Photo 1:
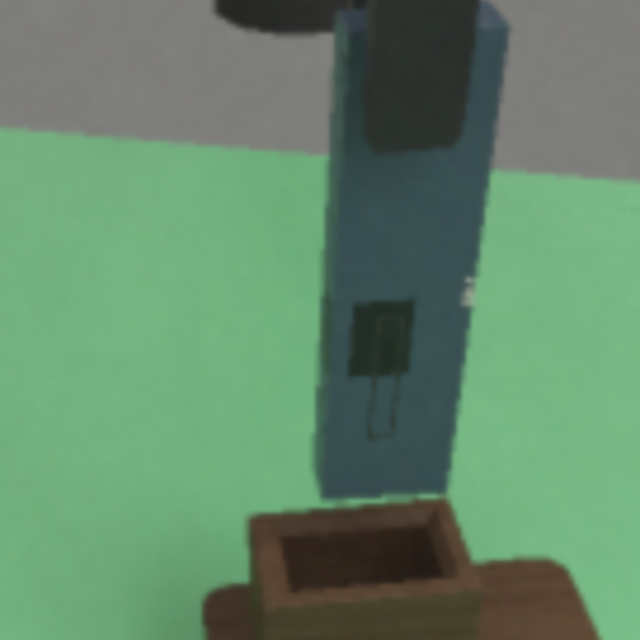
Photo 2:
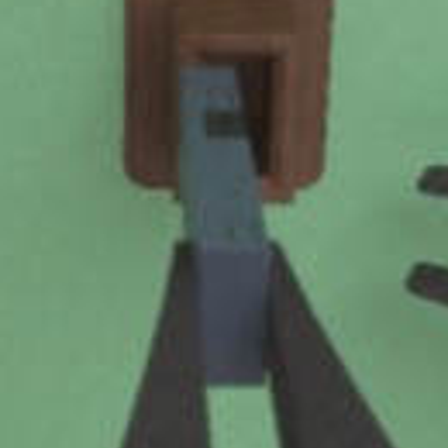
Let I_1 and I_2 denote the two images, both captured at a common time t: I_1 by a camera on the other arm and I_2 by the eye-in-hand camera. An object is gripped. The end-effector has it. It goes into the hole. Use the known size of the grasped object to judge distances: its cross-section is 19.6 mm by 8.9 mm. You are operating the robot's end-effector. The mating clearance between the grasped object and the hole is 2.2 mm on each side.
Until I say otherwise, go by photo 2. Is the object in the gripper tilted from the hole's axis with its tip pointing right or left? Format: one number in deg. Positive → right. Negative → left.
0
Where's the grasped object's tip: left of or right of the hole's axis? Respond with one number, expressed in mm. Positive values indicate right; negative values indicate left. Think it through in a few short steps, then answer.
Tip at (205, 119), hole at (236, 121)
Gap along the axis ≈ 8.4 mm
Pushed straight in, it lands at (203, 102)
Its miss has a component of 29.5 px left
Scale that way ≈ 5.52 px/mm
Offset = 29.5 / 5.52 = 5.3 mm
Final answer: -5.3
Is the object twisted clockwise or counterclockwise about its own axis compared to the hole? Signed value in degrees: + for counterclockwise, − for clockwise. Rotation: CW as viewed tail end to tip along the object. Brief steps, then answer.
Across its tip, its midline runs from (180, 119) to (231, 119)
Matched to the hole, that would run from (180, 119) to (231, 119)
So it's rolled about 0°
Final answer: 0
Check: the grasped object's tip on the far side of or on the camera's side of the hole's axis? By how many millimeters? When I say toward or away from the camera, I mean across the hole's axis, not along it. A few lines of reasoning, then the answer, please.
Photo 2: tip at (205, 119), hole at (236, 121)
Photo 1: tip at (378, 481), hole at (360, 548)
Let g be the gap along the axis, d the offset away from photo 2's camera, and s the offset to the right in photo 2
s ≈ -5.4 mm
In photo 2 it looks -1.4 mm out along the axis: 0.38 g + 0.92 d + 0.03 s = -1.4
In photo 1 it looks 10.7 mm out along the axis: 0.75 g - 0.25 d - 0.61 s = 10.7
Solving: g = 8.3 mm, d = -4.8 mm
Final answer: camera's side, 4.8 mm
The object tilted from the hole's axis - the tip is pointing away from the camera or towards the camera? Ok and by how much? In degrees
away, 2 deg
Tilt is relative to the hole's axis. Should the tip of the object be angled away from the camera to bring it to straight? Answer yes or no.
no
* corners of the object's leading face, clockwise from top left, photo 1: (312, 468), (434, 460), (447, 494), (321, 502)
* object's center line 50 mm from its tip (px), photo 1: (406, 183)
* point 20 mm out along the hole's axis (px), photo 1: (364, 447)
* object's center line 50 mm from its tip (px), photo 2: (221, 242)
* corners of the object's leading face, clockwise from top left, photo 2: (181, 66), (233, 66), (229, 171), (179, 171)
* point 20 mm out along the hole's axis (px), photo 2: (245, 166)
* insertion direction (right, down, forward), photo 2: [0.01, -0.30, 0.95]
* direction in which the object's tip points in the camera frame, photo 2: [0.01, -0.26, 0.96]
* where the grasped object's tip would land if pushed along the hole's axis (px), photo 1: (376, 522)
